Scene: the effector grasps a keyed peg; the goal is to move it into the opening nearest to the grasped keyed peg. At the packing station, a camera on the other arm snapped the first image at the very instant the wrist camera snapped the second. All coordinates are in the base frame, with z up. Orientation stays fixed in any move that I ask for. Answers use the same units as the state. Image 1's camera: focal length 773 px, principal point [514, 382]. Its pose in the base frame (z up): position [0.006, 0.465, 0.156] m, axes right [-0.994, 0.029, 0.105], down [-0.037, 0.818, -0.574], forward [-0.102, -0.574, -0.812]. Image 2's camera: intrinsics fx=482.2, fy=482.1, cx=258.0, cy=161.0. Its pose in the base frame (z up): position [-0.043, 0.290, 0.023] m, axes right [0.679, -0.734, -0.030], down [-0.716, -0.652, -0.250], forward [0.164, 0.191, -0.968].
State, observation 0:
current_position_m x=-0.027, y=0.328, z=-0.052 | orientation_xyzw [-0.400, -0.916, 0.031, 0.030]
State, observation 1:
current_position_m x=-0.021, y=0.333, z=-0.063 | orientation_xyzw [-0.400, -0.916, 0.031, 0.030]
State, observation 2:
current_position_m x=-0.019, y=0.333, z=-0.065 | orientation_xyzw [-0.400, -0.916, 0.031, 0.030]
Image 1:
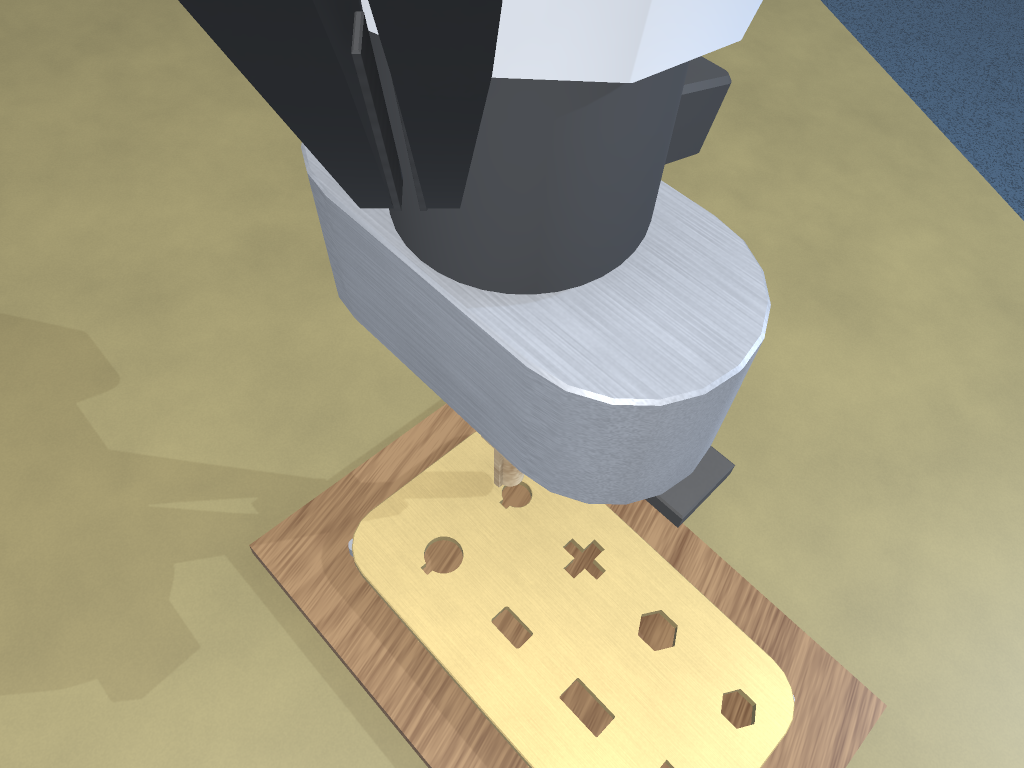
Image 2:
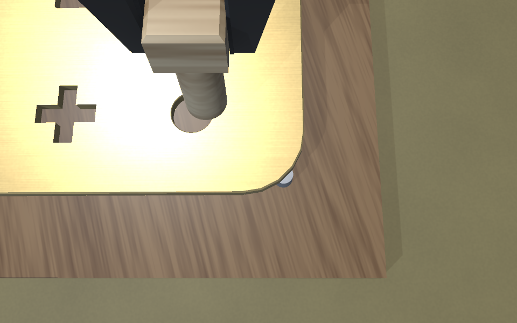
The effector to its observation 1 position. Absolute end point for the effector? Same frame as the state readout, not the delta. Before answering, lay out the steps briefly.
Now at x=-0.019, y=0.333, z=-0.065
Move by x=-0.002, y=0.000, z=0.002
x: -0.019 - 0.002 = -0.021
y: 0.333 + 0.000 = 0.333
z: -0.065 + 0.002 = -0.063
Answer: x=-0.021, y=0.333, z=-0.063
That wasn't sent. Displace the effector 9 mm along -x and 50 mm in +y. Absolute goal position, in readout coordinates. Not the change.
x=-0.028, y=0.383, z=-0.065
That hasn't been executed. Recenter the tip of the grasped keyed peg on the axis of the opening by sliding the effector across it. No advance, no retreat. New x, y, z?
x=-0.022, y=0.337, z=-0.065
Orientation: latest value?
[-0.400, -0.916, 0.031, 0.030]
